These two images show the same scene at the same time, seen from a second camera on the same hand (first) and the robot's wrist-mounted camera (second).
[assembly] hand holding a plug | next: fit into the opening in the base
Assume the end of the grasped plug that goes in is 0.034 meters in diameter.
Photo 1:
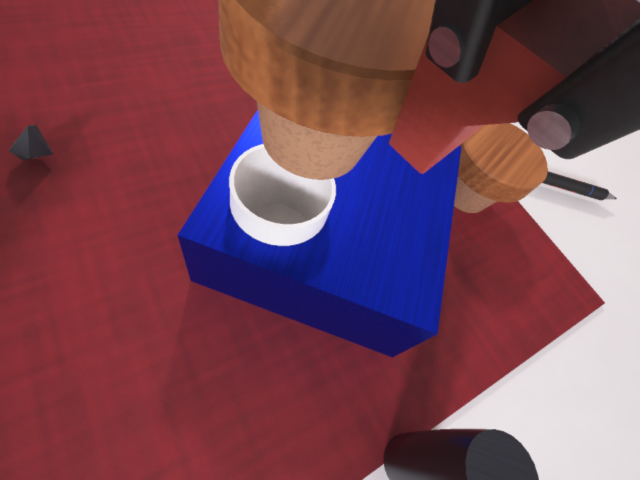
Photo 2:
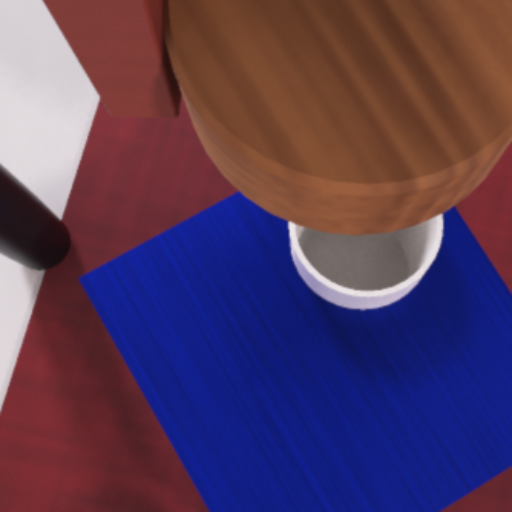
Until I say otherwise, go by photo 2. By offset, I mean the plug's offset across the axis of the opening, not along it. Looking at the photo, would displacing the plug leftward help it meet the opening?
No
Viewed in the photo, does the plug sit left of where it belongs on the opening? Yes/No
Yes
